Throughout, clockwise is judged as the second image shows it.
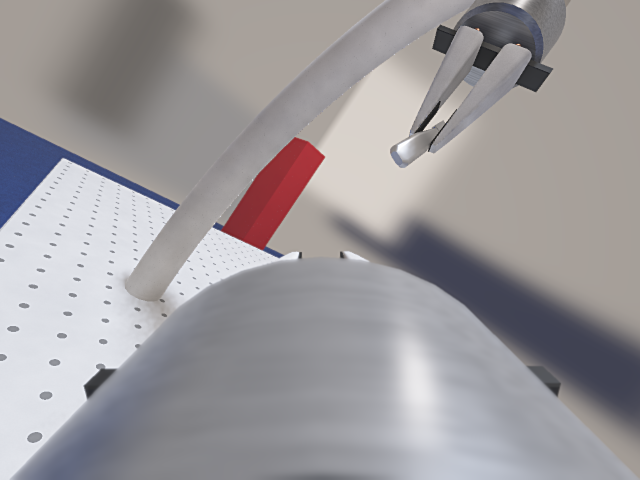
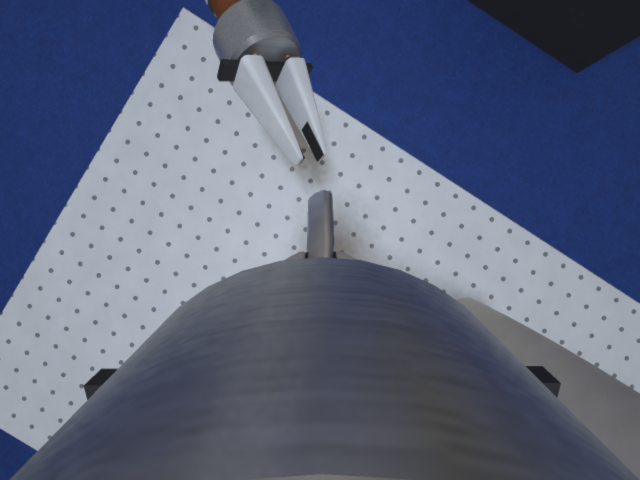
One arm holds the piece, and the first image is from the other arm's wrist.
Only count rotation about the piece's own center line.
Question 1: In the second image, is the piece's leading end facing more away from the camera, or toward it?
Away
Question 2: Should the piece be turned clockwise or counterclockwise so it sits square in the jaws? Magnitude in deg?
Clockwise, 28.9°
